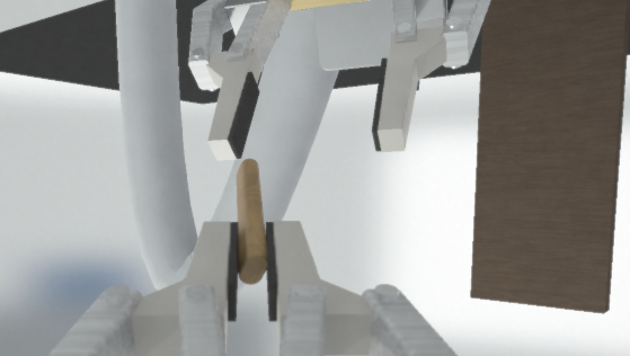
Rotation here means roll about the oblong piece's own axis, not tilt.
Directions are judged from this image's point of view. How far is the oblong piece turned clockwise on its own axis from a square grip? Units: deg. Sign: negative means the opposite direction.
23
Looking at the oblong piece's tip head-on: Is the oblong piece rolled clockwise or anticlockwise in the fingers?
Anticlockwise
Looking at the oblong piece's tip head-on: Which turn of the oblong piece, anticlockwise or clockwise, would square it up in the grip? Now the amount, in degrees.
23° clockwise
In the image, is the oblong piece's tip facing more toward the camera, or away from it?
Away
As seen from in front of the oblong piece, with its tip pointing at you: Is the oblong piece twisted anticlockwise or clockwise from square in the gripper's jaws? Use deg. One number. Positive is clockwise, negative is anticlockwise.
-23
